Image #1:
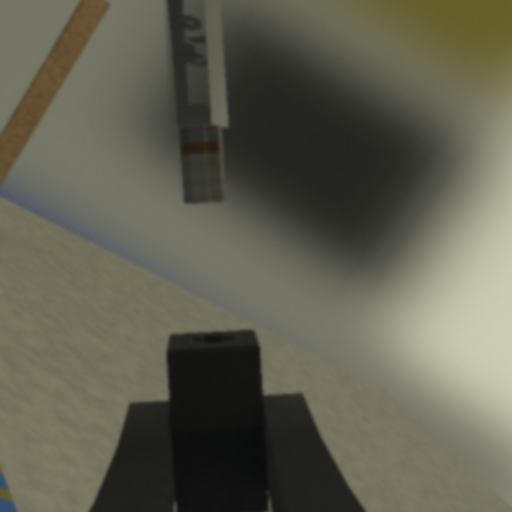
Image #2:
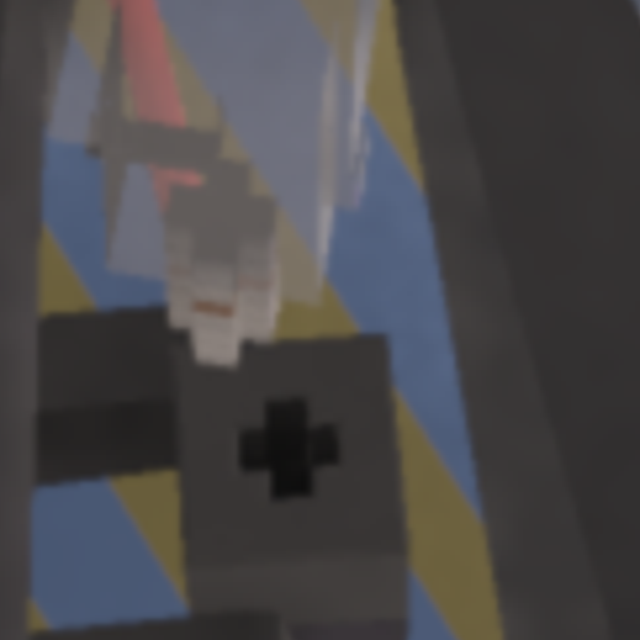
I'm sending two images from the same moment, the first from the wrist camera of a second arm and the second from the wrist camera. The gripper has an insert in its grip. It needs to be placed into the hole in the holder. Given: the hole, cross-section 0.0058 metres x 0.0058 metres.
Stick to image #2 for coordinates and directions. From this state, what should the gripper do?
Twist the insert 13.2° counterclockwise, as seen from its tail end. Shift the insert 3.1 mm right. Then push it straight in.
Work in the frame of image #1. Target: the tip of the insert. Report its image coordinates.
(204, 202)
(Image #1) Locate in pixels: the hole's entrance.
(212, 338)
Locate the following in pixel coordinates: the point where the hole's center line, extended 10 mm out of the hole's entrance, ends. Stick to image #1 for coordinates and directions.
(208, 270)
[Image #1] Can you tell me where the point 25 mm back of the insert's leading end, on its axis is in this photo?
(194, 21)
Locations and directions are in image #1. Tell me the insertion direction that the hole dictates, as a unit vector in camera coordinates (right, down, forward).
[0.06, 0.99, 0.10]
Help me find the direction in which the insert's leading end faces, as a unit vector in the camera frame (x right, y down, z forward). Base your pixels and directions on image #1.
[0.06, 1.00, 0.07]
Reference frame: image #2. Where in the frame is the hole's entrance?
(287, 446)
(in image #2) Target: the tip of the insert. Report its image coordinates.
(223, 315)
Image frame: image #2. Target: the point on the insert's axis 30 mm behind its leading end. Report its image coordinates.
(217, 61)
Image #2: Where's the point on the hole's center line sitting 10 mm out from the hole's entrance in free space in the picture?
(284, 381)
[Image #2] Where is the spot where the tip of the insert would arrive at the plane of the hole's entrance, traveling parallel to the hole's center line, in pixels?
(234, 450)
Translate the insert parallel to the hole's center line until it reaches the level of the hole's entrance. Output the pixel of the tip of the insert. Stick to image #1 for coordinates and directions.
(212, 342)
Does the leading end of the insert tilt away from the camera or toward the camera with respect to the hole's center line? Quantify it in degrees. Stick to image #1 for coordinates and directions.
toward, 1.3°
